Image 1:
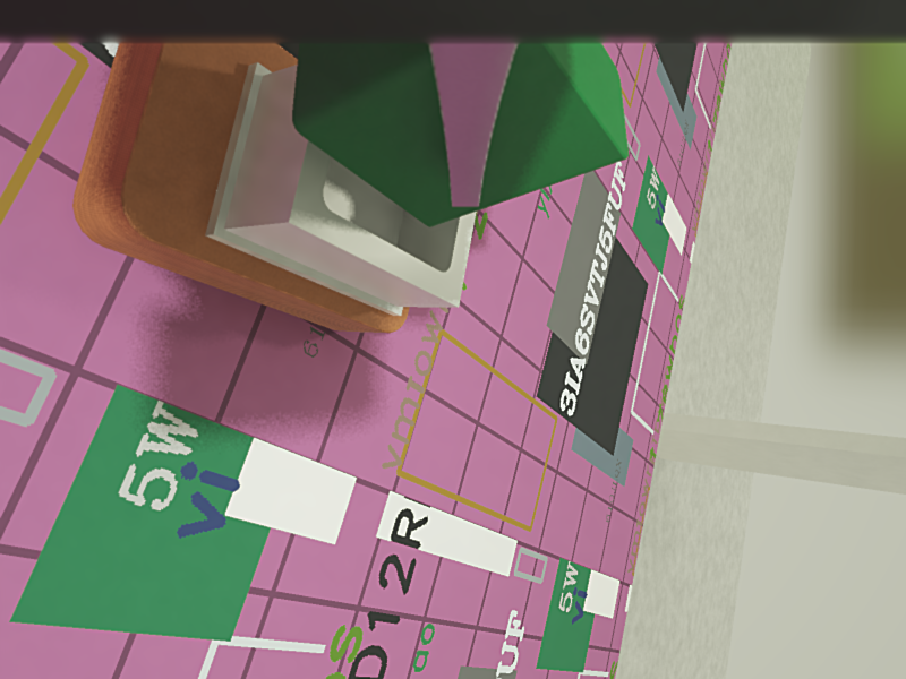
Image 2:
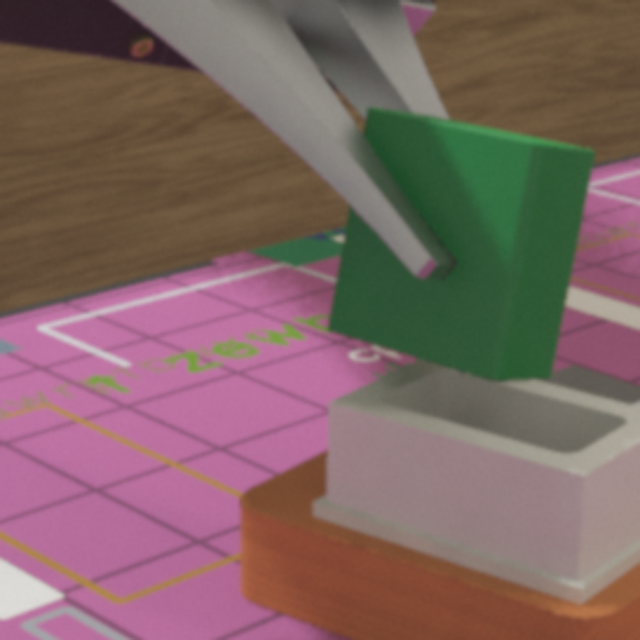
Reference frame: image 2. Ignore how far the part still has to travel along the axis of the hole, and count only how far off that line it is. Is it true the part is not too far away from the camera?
No

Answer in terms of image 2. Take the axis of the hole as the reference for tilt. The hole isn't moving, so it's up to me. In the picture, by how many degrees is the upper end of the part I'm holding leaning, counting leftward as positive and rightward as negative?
-9°

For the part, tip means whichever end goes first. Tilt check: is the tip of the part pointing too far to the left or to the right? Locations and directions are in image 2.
left

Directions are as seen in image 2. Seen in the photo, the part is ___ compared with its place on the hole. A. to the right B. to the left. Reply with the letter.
B

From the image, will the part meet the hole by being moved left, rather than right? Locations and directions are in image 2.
No

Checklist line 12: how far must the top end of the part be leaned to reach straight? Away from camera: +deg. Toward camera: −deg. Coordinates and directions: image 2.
-11°
